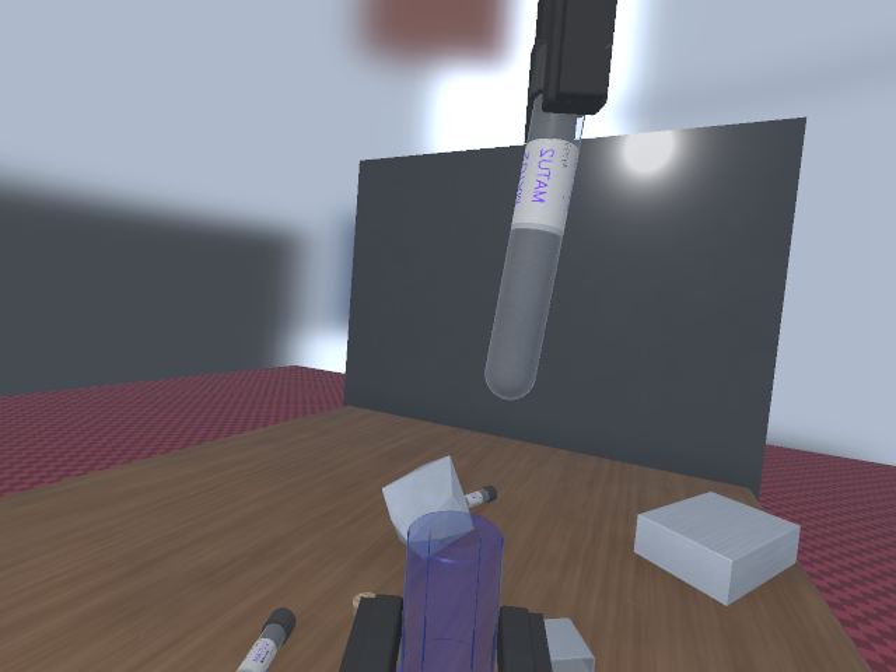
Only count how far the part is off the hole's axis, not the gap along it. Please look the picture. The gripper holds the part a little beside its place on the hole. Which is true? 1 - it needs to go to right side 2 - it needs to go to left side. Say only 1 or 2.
2

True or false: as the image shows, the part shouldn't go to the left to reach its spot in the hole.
False

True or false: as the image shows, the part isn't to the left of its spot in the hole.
True

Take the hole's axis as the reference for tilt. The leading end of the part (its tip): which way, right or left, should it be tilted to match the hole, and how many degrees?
Right, 6°

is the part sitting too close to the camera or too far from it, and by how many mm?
too far from the camera, 2.9 mm

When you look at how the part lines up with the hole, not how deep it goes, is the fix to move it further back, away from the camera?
No
